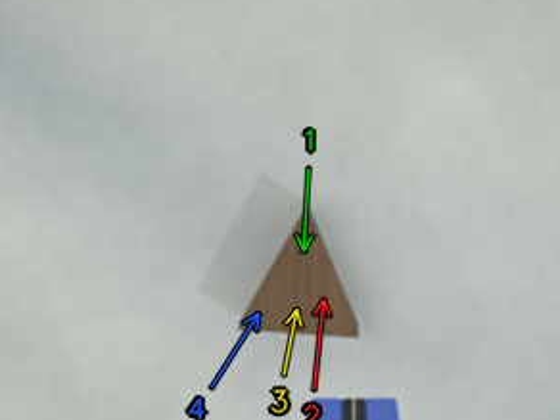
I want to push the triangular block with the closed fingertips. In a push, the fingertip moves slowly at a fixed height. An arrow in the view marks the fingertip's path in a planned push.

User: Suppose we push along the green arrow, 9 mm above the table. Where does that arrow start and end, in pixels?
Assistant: From (308, 168) to (303, 250)

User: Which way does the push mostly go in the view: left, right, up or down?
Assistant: down

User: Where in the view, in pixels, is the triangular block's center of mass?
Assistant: (301, 288)

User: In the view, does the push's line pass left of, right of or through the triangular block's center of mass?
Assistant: Through it

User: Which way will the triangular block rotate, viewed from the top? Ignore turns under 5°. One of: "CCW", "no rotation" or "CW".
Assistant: no rotation
